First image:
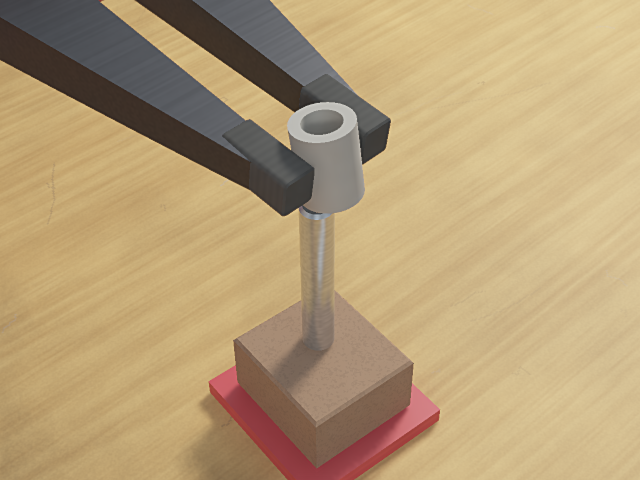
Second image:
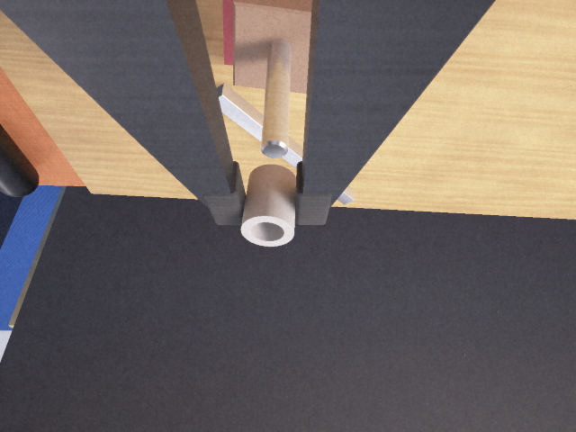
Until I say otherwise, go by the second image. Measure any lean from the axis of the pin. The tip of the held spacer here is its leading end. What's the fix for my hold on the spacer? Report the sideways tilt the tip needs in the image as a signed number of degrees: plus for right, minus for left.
-2°

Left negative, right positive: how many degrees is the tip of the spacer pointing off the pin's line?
2°

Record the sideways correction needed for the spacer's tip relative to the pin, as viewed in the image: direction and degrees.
Left, 2°

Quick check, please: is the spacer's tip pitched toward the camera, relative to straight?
No

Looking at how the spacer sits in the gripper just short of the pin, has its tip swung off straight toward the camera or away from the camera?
Its tip has swung 7° away from the camera.

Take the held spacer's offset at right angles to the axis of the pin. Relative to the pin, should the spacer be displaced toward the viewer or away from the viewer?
Toward the viewer
